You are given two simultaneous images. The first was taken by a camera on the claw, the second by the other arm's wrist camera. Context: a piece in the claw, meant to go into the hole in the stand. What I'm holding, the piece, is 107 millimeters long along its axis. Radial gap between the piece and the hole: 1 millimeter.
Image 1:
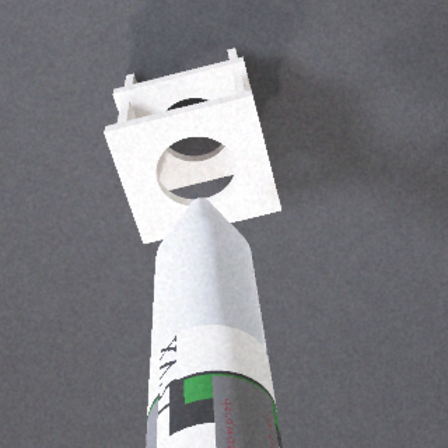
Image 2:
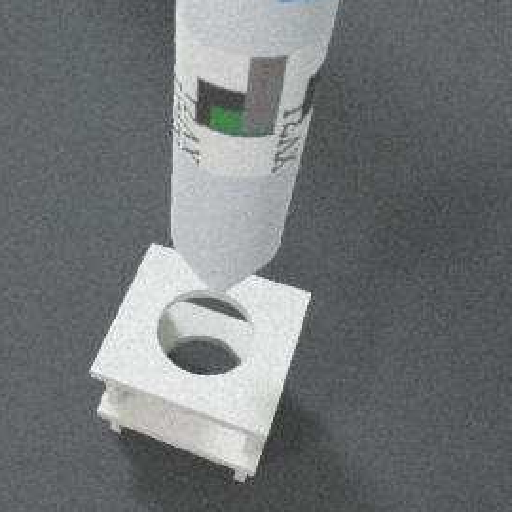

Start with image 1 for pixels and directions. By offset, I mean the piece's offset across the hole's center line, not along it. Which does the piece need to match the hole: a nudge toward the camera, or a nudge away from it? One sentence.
It needs a nudge away from the camera.
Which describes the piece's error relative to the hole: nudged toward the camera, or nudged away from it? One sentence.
It's nudged toward the camera.
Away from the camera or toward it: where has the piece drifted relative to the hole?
Toward it
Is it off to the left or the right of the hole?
right
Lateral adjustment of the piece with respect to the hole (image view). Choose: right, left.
Left
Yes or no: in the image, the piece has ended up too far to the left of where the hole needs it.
No
